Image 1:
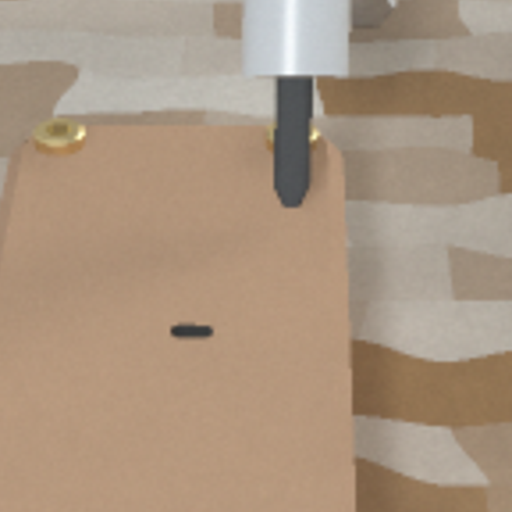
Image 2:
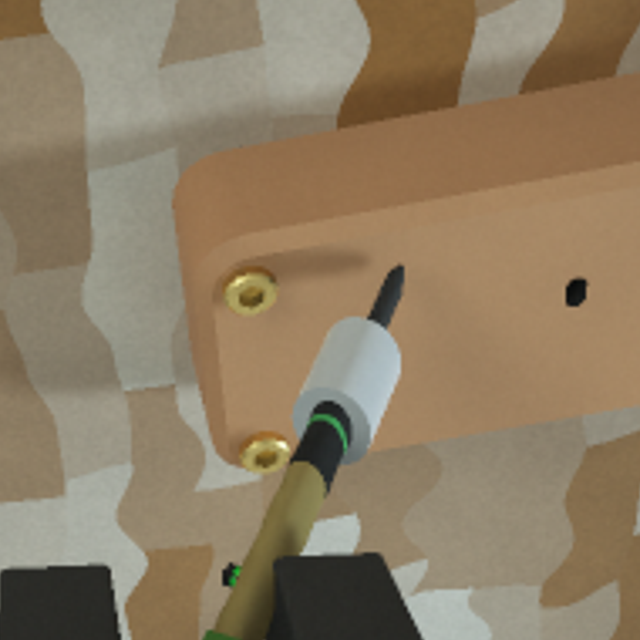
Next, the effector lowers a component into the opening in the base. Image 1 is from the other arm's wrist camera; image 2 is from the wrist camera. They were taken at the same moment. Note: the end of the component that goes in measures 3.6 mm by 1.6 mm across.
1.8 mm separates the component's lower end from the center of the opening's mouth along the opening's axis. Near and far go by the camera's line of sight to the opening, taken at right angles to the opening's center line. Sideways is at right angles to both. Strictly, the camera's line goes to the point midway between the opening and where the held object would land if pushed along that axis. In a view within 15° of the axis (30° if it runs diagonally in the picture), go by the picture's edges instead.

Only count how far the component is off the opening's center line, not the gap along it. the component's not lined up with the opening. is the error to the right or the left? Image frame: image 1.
to the right
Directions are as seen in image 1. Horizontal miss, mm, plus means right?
9 mm
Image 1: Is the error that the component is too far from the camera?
Yes
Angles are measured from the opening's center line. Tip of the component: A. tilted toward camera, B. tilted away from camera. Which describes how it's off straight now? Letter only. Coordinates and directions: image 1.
A
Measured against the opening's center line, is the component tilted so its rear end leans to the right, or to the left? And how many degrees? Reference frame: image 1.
0 deg
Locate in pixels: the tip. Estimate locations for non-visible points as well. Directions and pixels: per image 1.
(291, 207)
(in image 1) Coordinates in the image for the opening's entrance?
(191, 331)
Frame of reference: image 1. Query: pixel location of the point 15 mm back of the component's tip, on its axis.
(295, 54)
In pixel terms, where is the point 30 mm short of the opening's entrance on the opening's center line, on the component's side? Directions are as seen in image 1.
(190, 44)
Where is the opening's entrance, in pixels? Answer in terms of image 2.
(576, 292)
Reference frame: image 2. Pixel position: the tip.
(400, 271)
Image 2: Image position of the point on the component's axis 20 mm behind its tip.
(339, 408)
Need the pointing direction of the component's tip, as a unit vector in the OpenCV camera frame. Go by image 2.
[0.44, -0.68, 0.58]
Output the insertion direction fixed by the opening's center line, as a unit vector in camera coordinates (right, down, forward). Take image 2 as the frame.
[-0.07, -0.69, 0.72]
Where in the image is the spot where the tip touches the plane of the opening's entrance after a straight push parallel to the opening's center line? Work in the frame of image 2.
(396, 259)
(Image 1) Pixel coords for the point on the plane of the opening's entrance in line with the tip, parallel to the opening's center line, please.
(290, 222)
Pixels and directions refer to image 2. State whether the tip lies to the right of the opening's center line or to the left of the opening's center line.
Left
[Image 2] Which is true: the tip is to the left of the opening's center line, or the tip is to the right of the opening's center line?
Left
